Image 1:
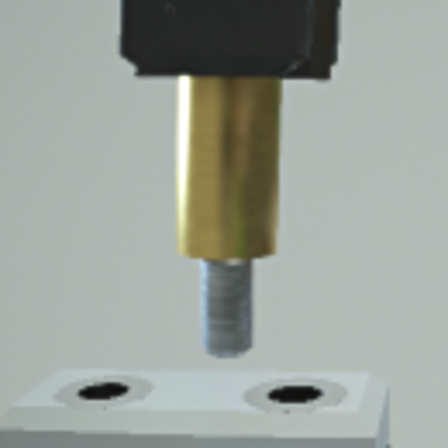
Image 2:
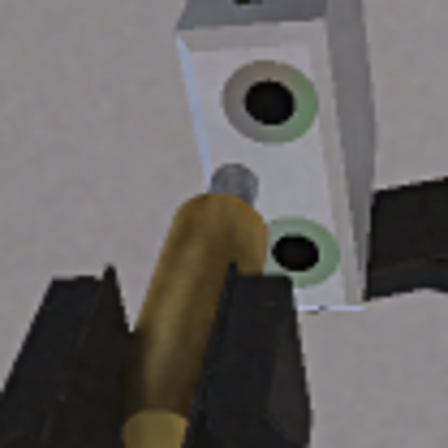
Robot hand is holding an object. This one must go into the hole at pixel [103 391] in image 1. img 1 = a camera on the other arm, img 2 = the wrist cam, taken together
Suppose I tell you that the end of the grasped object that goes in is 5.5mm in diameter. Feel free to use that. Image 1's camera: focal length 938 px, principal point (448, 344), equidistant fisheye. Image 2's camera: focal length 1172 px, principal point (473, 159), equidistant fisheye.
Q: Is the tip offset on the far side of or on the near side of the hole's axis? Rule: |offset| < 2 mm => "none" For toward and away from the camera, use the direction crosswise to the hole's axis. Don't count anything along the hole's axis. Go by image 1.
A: none

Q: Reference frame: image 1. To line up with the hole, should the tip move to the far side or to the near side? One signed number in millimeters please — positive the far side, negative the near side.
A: -0.3
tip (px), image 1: (227, 353)
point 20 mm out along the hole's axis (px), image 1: (87, 202)
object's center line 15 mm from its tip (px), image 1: (227, 212)
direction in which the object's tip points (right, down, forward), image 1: [-0.05, 0.96, 0.27]
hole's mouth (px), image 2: (295, 253)
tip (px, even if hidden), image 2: (236, 180)
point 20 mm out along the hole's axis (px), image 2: (277, 368)
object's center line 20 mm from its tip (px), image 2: (204, 287)
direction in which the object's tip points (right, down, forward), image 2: [-0.02, -0.51, 0.86]
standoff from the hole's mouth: 2.9 mm
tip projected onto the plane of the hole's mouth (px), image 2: (239, 166)
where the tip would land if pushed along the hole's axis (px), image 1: (229, 379)

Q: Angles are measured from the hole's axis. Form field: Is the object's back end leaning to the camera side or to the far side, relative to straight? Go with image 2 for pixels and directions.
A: The back end leans 3° to the camera side.

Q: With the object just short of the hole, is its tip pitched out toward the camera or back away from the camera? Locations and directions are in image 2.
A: Back away from the camera
